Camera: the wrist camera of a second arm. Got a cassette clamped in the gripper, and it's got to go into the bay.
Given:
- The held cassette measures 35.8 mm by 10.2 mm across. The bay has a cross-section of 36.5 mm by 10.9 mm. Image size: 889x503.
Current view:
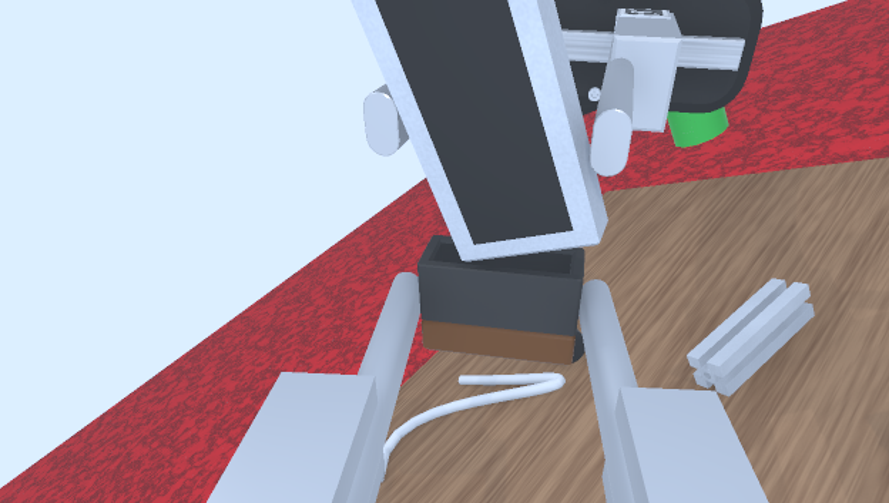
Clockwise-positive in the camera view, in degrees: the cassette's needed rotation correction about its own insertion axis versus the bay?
-11.2°
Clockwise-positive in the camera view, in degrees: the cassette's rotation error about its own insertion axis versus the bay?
11.2°
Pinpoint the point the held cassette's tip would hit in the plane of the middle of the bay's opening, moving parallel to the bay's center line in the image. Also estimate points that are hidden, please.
[531, 274]
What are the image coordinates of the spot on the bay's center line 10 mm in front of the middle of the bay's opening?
[504, 221]
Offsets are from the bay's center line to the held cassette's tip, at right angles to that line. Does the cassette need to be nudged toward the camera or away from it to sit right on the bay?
Away from it
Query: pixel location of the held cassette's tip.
[533, 245]
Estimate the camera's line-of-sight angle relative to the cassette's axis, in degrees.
63.7
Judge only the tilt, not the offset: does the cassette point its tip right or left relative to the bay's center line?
Right
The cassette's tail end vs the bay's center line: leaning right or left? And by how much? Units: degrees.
20.4 deg left
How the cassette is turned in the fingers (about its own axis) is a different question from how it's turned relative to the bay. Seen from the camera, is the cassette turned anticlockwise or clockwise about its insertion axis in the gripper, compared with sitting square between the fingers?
Clockwise
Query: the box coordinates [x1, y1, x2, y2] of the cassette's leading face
[468, 227, 603, 261]
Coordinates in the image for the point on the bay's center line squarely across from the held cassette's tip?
[504, 227]
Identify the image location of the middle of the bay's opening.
[503, 255]
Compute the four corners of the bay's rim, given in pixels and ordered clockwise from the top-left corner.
[441, 240], [572, 252], [570, 272], [431, 259]
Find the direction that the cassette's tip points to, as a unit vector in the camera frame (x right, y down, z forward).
[0.33, 0.77, 0.54]
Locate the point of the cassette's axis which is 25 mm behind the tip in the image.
[501, 148]
